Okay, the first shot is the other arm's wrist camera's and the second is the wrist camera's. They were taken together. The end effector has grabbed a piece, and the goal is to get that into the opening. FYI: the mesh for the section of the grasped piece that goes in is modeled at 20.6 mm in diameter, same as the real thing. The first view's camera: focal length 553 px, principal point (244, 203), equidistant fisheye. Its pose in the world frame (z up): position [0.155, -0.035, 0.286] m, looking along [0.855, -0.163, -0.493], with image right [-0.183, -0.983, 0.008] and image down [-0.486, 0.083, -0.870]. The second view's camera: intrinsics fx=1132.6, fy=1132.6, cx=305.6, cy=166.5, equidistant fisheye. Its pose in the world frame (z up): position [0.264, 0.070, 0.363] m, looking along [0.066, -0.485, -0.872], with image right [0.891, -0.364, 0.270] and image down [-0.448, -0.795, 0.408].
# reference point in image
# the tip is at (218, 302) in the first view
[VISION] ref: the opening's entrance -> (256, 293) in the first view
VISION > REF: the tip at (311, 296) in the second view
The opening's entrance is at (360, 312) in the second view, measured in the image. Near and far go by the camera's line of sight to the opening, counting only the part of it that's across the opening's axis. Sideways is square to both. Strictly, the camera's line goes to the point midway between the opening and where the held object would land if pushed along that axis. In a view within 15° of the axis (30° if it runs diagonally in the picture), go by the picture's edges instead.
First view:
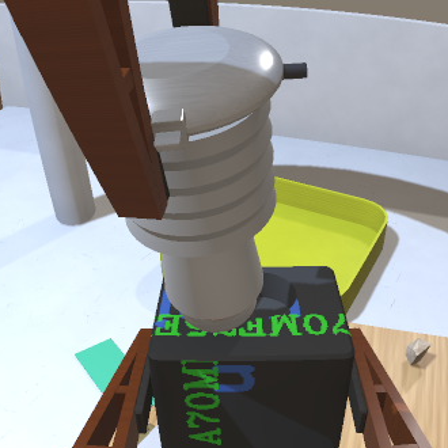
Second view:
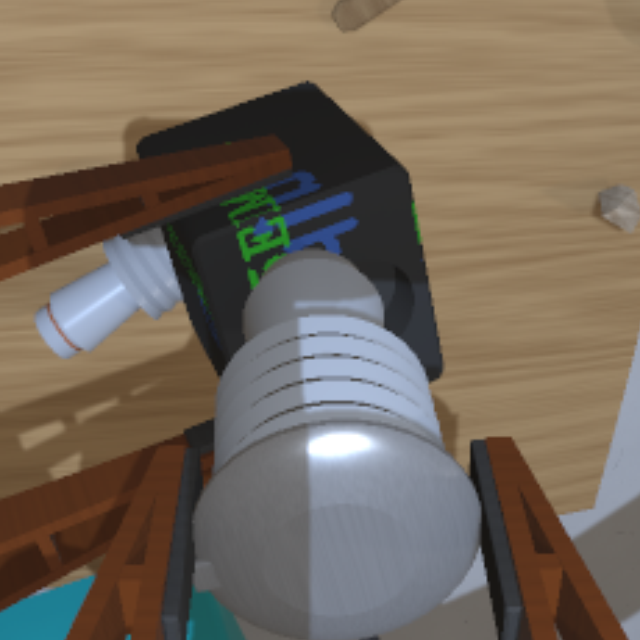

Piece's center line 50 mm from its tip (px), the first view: (190, 149)
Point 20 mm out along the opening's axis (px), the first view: (256, 231)
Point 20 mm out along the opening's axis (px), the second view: (401, 366)
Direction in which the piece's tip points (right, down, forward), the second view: [-0.05, -0.38, 0.92]
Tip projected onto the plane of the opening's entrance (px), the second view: (304, 286)
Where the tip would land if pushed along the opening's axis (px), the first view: (218, 313)

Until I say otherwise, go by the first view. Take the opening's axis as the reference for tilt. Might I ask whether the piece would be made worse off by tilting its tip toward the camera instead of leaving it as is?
No

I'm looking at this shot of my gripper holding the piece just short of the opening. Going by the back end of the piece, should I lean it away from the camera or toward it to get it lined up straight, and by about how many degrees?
Away from the camera, 16°

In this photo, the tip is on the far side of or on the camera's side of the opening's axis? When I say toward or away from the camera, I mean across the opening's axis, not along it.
Camera's side

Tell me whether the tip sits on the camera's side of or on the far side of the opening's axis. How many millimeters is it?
Camera's side, 9.3 mm

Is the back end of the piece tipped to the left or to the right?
left

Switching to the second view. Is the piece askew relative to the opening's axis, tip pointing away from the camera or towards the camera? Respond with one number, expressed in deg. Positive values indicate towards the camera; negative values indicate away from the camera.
-10

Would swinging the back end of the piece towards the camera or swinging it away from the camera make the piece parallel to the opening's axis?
Away

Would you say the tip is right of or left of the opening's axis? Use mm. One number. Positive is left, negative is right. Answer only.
5.6
